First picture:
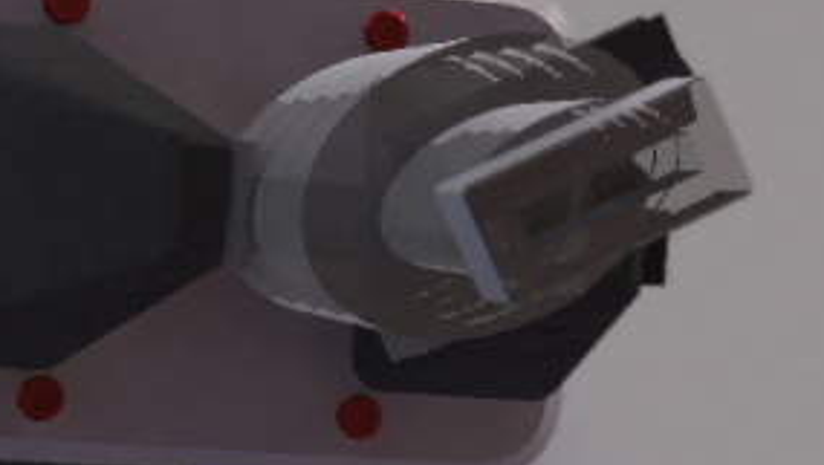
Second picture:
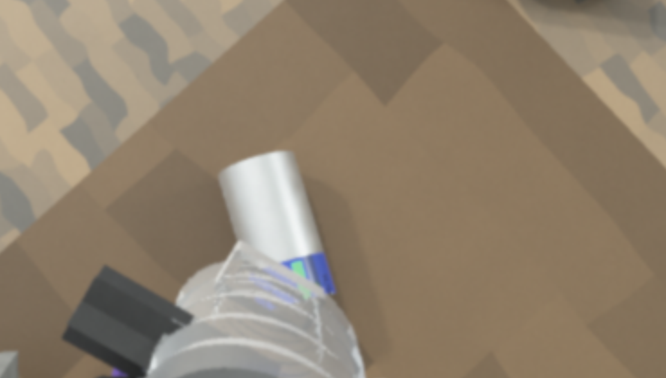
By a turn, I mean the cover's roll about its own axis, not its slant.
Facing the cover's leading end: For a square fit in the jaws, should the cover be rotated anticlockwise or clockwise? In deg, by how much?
clockwise, 29 deg
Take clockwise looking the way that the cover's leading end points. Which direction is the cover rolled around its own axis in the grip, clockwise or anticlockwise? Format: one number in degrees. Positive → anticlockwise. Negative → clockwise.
-29
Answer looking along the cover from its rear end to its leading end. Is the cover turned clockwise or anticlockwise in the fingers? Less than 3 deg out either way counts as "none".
clockwise
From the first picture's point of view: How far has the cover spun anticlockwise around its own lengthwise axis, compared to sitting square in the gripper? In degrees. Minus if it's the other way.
29
